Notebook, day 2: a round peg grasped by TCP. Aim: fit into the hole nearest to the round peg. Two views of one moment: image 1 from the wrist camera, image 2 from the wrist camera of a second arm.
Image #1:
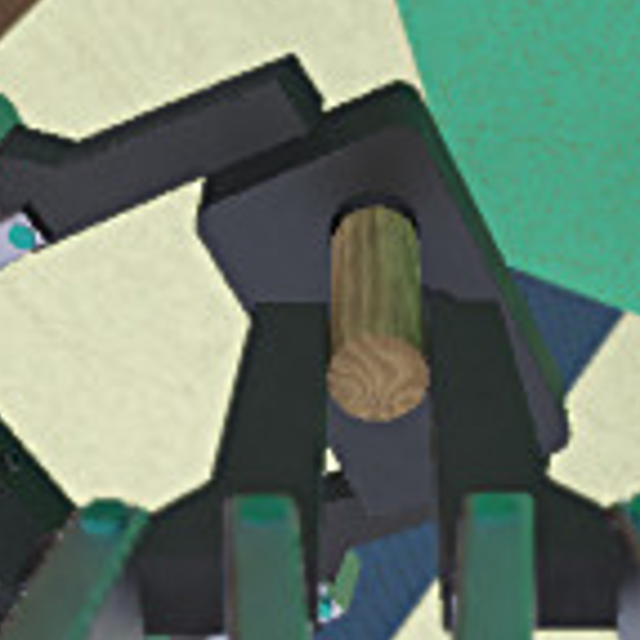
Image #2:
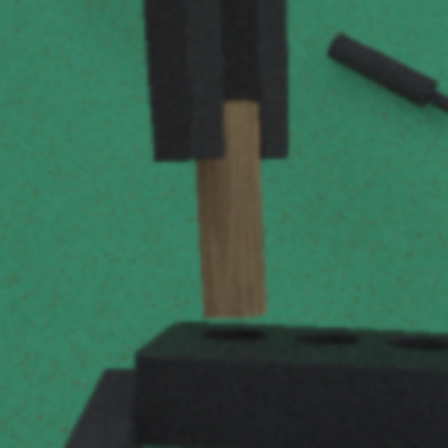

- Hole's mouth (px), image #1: (374, 233)
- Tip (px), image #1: (375, 245)
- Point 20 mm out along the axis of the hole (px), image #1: (375, 306)
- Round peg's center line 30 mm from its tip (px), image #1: (377, 343)
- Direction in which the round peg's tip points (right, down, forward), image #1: [-0.03, -0.52, 0.86]
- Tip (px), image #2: (235, 314)
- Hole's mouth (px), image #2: (235, 334)
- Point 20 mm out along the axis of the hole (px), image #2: (237, 226)
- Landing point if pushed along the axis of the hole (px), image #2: (235, 334)
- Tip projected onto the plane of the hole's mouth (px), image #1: (375, 233)
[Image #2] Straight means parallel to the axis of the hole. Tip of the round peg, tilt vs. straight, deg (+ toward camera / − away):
3°
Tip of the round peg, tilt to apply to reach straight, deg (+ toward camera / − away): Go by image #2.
-3°
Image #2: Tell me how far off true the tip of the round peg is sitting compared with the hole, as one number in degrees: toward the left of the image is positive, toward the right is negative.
-4°
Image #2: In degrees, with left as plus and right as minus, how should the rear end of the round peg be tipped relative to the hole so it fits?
-4°
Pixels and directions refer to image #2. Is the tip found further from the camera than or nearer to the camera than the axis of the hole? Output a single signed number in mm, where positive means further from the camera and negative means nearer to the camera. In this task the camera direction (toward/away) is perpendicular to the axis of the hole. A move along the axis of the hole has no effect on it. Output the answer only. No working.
0.1
